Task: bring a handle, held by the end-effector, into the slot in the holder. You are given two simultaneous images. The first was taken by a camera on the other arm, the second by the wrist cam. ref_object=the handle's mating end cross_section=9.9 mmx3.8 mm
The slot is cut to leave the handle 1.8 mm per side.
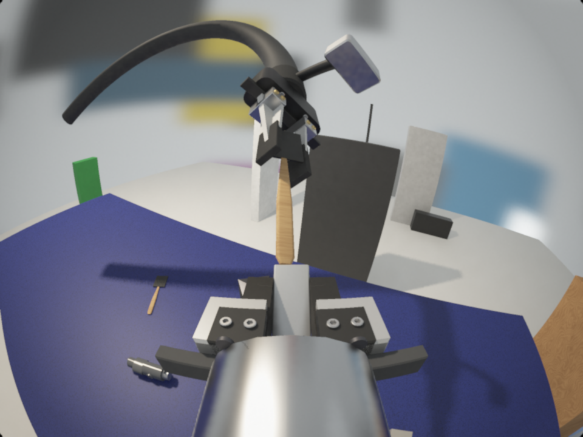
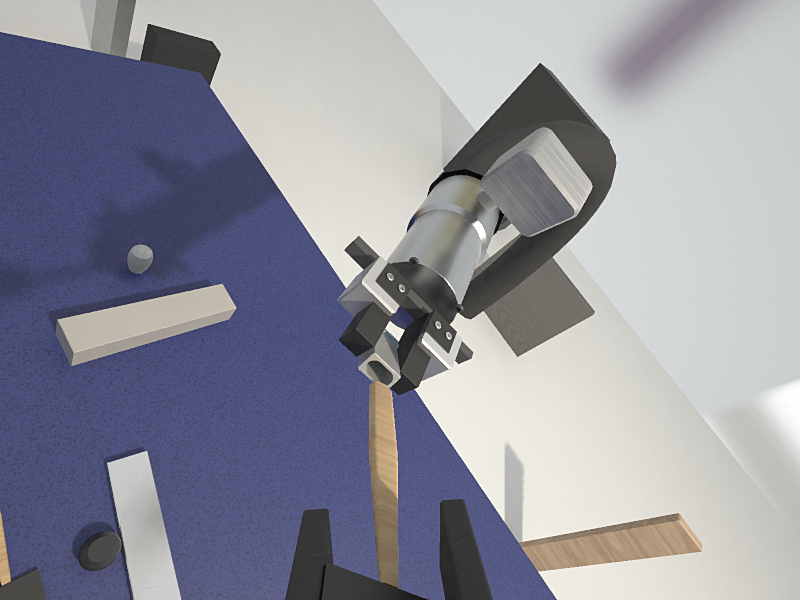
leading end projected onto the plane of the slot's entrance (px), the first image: (285, 270)
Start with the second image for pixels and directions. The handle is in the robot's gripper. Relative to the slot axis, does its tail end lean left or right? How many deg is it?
0.6 degrees right
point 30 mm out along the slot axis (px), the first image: (291, 218)
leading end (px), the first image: (285, 264)
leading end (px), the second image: (380, 385)
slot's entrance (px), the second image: (379, 373)
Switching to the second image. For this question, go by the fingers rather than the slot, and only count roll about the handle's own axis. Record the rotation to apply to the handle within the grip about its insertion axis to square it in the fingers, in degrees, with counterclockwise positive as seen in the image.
+31.7°
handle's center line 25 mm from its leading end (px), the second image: (381, 420)
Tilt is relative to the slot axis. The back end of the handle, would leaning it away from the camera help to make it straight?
No
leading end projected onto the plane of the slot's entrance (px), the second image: (380, 381)
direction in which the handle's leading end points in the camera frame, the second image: [-0.07, -0.29, 0.95]
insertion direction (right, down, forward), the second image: [-0.06, -0.26, 0.96]
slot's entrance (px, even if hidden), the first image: (291, 268)
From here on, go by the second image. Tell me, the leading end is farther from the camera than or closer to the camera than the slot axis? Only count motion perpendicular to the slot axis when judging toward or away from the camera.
farther
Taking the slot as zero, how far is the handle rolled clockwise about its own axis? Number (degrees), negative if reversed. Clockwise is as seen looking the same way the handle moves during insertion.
-15.9
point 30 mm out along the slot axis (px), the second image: (380, 411)
